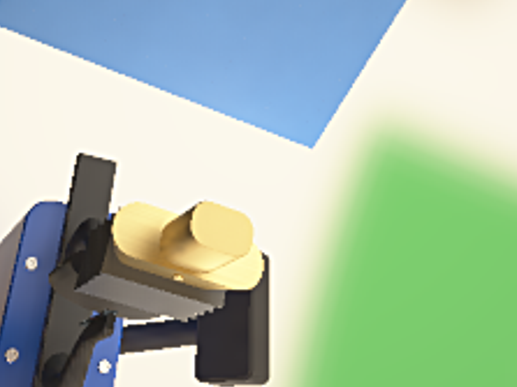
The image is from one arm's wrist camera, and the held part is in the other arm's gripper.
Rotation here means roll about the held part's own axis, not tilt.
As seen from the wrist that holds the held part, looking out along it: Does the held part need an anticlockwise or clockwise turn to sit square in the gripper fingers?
Clockwise
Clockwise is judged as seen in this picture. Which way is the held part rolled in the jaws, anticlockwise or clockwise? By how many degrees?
6° clockwise
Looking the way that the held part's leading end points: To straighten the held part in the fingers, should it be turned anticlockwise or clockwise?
Clockwise
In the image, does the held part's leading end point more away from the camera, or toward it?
Toward
